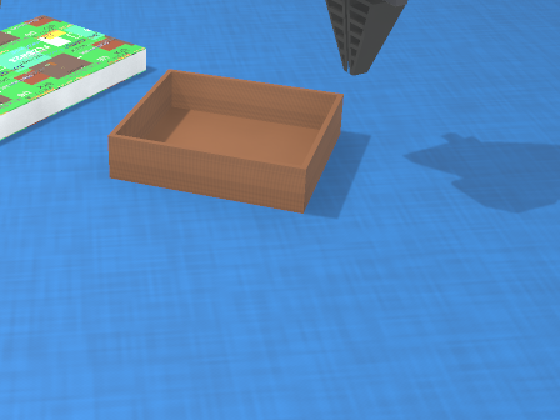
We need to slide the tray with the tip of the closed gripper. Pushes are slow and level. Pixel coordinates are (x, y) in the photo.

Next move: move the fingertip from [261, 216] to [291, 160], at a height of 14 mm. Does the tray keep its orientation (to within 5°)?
No.
